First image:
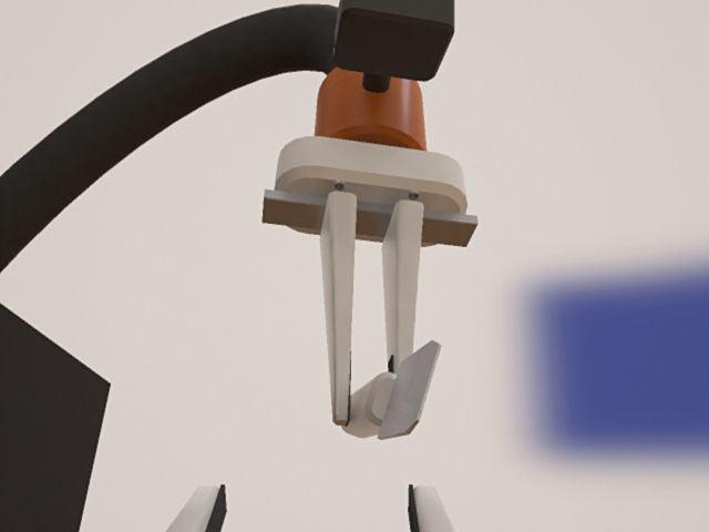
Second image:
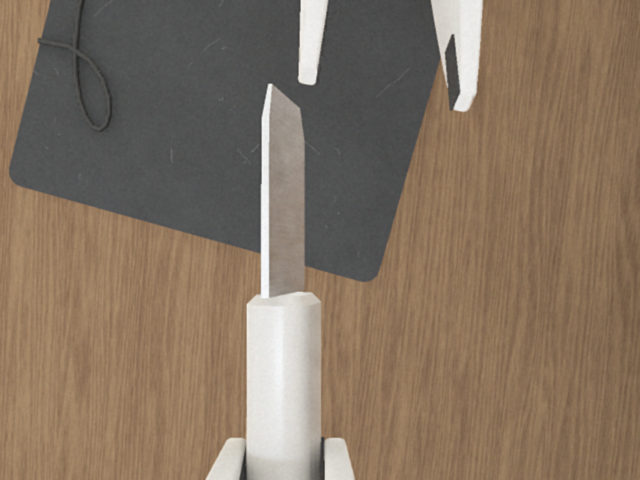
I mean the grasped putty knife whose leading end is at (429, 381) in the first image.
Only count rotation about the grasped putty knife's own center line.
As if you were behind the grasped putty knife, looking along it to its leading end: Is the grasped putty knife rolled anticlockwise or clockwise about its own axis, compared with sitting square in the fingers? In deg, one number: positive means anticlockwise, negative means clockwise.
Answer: 15
